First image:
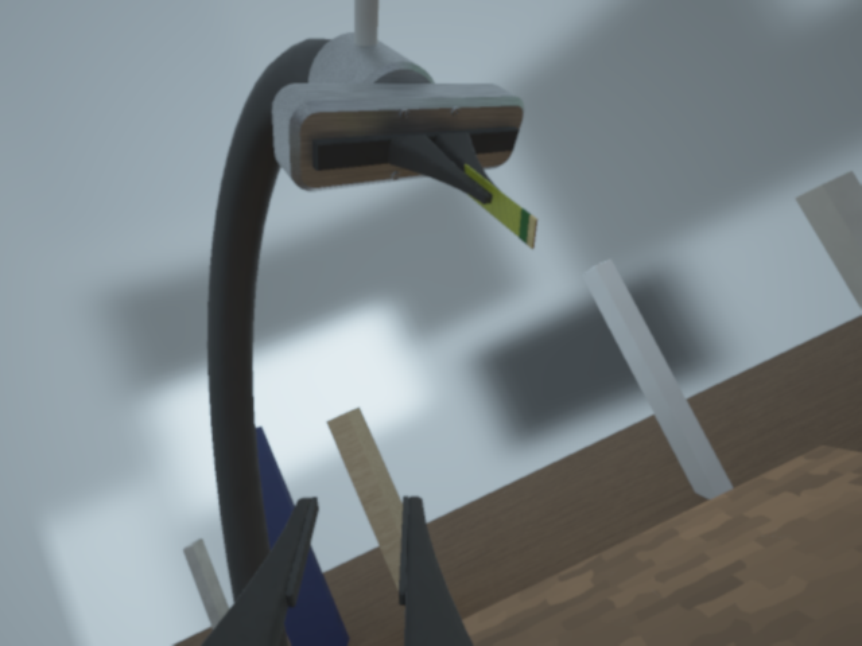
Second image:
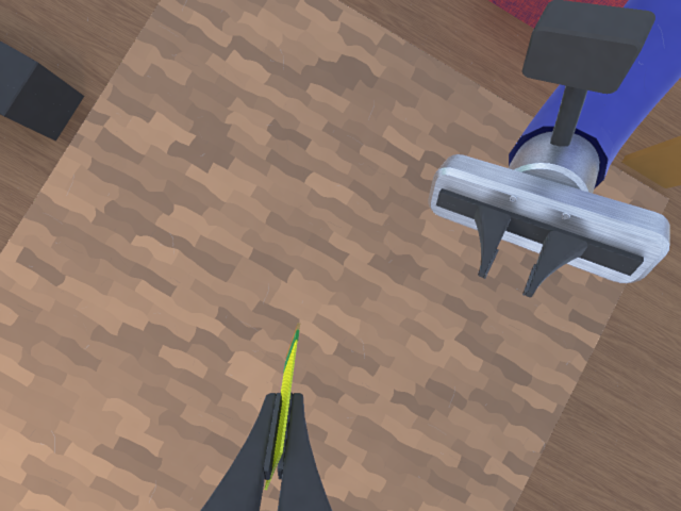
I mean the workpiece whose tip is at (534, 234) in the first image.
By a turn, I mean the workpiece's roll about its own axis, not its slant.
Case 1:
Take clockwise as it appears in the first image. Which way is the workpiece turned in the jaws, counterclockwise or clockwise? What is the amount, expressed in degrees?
Counterclockwise, 19 deg
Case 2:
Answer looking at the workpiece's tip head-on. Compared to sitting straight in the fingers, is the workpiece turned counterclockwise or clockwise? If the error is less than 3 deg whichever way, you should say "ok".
Counterclockwise
